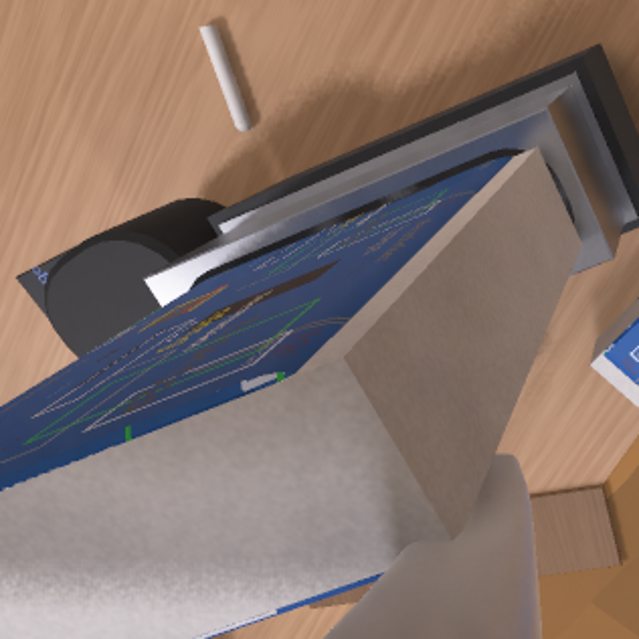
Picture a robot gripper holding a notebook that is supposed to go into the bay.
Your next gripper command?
It's lined up and straight, so slide it straight in.

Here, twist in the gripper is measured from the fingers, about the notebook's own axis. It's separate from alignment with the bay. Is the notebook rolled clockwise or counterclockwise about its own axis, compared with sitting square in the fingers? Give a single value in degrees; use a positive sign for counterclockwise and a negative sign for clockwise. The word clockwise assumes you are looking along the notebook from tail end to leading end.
+22
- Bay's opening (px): [376, 269]
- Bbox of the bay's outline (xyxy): [187, 148, 571, 378]
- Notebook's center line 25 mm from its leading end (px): [326, 317]
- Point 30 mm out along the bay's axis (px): [318, 323]
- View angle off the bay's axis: 25 deg
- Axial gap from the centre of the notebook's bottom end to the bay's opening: 1.9 mm
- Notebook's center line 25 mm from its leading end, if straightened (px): [327, 316]
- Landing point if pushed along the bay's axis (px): [378, 268]
